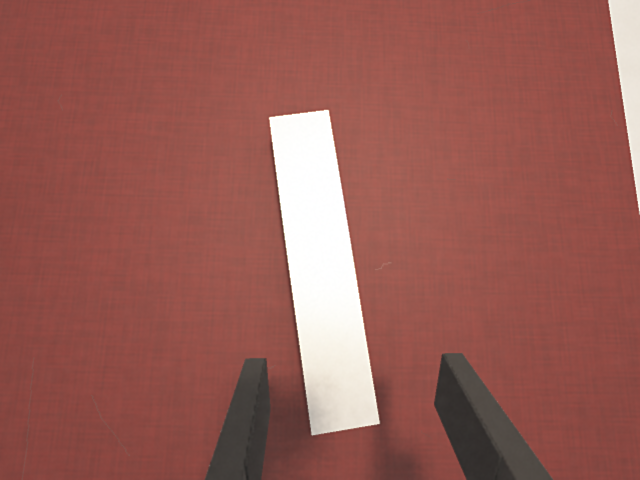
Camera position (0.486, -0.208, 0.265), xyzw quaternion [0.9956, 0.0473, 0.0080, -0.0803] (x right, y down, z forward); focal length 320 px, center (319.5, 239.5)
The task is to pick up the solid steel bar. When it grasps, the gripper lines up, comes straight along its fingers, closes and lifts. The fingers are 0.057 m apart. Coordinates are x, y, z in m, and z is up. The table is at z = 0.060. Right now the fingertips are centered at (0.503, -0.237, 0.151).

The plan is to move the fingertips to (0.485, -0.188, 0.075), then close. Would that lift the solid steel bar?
Yes.

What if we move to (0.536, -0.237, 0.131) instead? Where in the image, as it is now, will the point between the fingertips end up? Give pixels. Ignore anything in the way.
(429, 375)

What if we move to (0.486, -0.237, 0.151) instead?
(303, 377)
